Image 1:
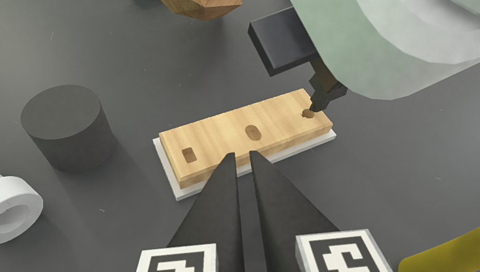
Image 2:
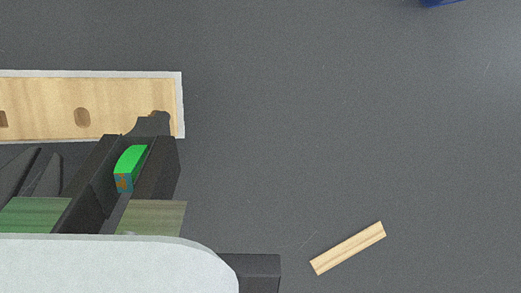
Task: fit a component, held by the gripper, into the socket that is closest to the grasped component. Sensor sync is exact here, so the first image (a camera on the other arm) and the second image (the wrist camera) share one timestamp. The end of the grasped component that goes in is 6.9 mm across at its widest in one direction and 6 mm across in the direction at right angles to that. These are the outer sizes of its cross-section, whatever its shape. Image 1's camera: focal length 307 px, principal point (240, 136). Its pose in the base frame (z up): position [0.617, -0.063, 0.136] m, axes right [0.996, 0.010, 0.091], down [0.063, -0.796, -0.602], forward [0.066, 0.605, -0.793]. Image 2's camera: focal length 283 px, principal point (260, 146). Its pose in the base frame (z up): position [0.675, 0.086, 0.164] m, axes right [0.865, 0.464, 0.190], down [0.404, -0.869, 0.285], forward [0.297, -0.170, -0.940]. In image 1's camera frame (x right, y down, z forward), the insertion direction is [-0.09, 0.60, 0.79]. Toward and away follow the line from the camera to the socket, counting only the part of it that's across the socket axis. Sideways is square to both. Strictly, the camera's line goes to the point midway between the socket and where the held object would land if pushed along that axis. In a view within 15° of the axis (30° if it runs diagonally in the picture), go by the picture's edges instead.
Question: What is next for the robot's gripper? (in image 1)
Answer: Tilt the component's tail end 4° to the left and 11° further from the camera, pivoting on its leading end. Shift the component 2.4 mm to the left and 3.6 mm nearer to the camera. Then push it straight in.
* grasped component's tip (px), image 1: (315, 108)
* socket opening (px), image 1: (308, 113)
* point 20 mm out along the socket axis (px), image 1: (319, 87)
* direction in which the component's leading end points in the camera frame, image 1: [-0.08, 0.43, 0.90]
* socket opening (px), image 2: (156, 116)
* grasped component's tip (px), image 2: (164, 116)
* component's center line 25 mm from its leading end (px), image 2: (152, 136)
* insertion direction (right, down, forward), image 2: [-0.19, -0.28, 0.94]
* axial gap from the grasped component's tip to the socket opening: 2.4 mm
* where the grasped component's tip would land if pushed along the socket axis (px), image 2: (165, 115)
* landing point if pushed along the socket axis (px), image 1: (314, 110)
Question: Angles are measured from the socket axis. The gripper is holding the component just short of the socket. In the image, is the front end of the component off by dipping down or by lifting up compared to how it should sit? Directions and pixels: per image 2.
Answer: up
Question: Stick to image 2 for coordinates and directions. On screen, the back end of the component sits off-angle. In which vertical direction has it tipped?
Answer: Down
